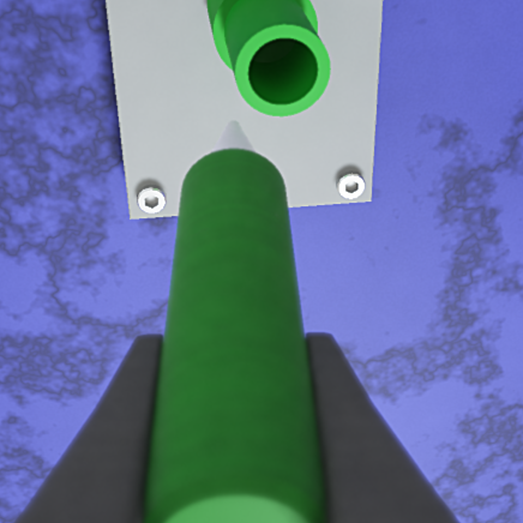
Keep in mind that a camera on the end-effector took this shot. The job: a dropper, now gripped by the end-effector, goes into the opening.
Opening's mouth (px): (283, 72)
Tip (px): (233, 126)
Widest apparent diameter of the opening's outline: 71 px
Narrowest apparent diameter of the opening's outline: 66 px
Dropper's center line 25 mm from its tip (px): (233, 207)
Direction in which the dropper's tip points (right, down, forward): [-0.03, -0.48, 0.88]
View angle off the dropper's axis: 24°
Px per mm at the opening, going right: 6.3
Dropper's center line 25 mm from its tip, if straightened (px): (251, 206)
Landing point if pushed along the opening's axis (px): (229, 108)

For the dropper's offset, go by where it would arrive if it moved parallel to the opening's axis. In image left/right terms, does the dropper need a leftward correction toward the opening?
No

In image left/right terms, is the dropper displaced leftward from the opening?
Yes

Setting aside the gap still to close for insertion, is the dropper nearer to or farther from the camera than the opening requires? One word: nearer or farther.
farther

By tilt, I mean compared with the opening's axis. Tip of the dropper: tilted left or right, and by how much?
Right by 5°

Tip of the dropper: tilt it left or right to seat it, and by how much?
Left by 5°
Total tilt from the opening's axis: 5°
